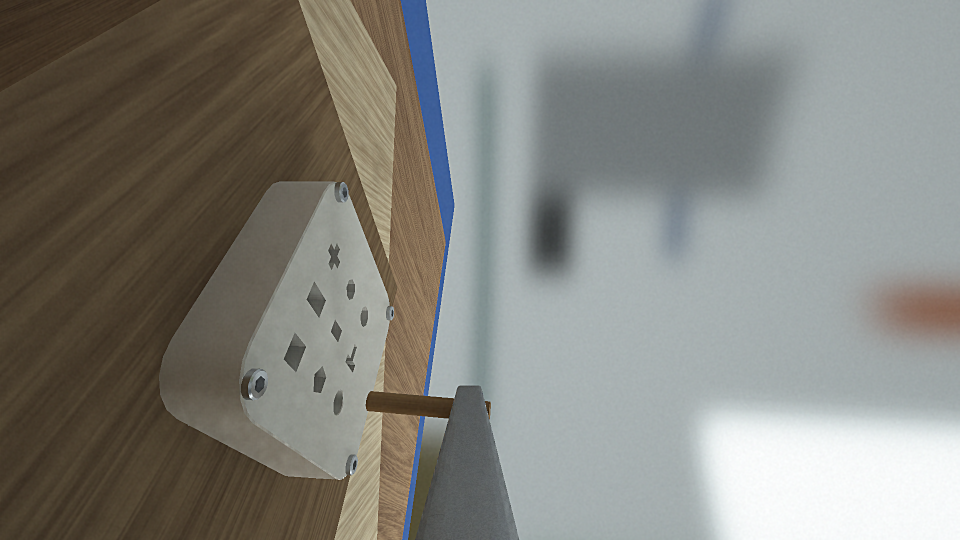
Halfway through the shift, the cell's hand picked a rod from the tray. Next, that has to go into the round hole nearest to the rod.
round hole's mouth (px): [338, 402]
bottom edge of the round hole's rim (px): [336, 414]
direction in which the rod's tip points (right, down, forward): [-0.99, -0.04, 0.13]
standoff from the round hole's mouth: 10 mm
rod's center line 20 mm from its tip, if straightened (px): [437, 404]
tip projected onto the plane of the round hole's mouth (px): [337, 399]
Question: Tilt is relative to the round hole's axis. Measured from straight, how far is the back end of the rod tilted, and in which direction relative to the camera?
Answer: 3°, toward the camera
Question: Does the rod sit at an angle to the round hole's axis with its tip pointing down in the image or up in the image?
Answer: up
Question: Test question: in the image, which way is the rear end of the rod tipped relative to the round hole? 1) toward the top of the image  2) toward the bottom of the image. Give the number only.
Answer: 2
